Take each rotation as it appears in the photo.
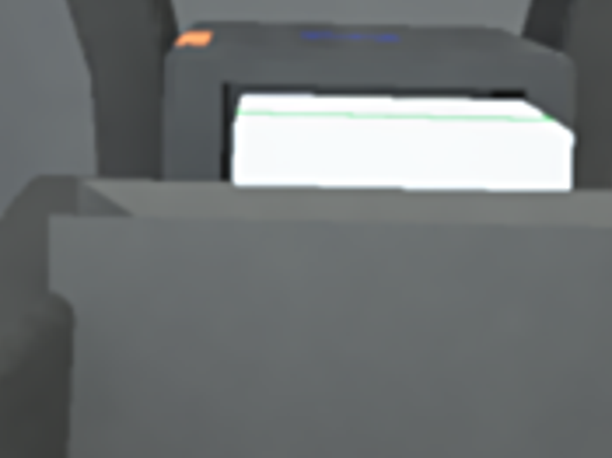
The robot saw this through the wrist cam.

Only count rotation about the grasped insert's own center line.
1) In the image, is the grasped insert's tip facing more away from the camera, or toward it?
away
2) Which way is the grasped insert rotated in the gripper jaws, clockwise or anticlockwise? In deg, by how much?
0 deg
